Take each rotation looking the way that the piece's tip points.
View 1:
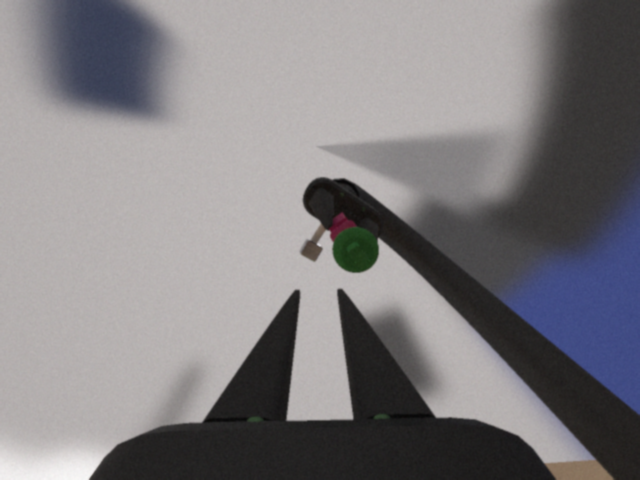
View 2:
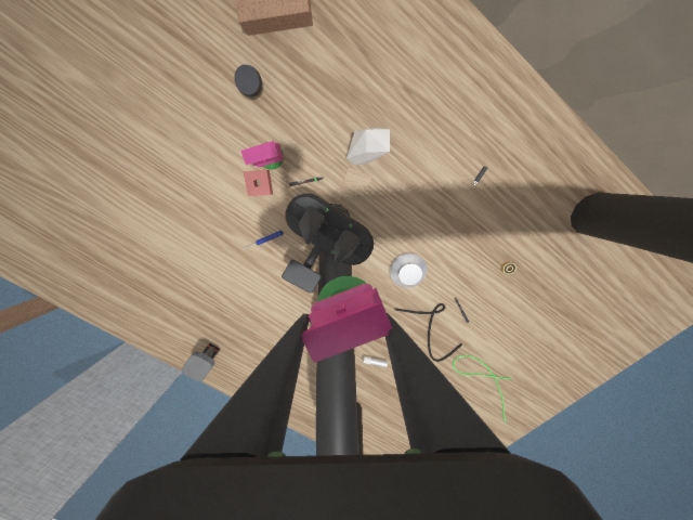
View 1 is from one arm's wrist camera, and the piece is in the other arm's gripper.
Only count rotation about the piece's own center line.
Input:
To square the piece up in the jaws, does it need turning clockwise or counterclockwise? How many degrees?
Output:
22 degrees clockwise
